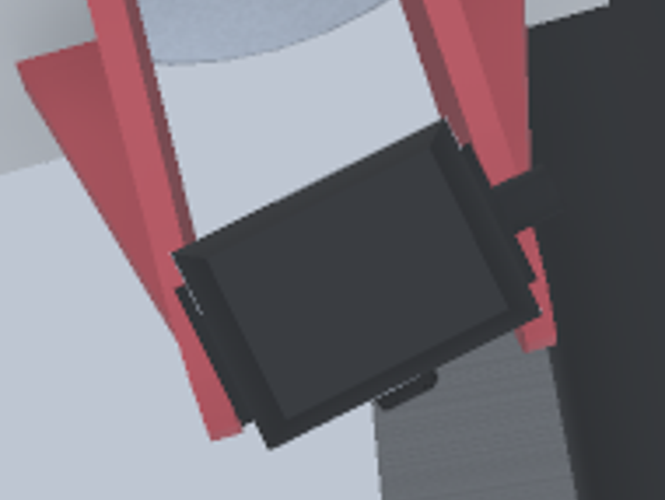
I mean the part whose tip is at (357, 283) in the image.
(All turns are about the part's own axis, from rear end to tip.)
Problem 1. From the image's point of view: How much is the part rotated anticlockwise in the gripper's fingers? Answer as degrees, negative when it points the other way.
11
